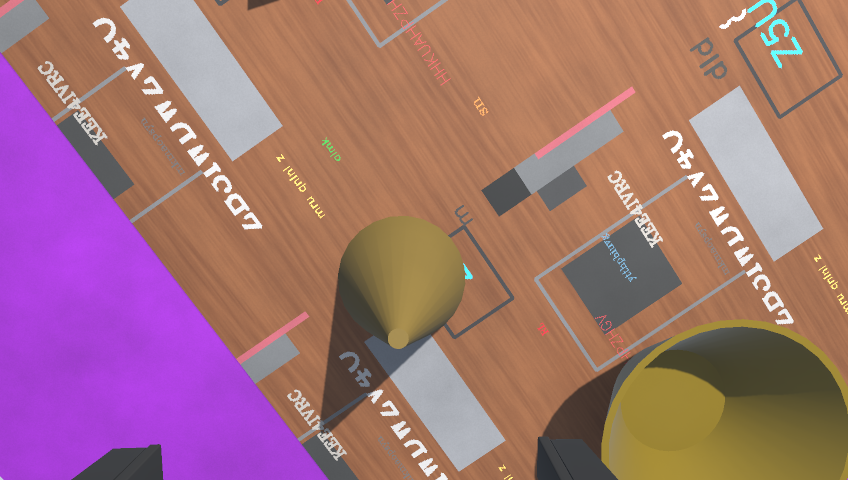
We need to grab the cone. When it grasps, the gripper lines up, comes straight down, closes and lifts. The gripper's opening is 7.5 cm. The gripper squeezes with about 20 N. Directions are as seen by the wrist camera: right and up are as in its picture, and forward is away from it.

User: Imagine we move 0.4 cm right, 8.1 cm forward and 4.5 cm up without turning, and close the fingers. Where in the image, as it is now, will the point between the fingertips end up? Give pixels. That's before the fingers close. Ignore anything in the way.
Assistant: (395, 237)

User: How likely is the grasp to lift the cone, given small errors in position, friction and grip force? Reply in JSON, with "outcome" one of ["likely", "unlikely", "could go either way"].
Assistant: {"outcome": "unlikely"}

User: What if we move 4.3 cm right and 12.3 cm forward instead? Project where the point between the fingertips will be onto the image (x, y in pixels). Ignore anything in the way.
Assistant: (486, 337)

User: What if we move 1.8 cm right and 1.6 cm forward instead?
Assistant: (439, 430)
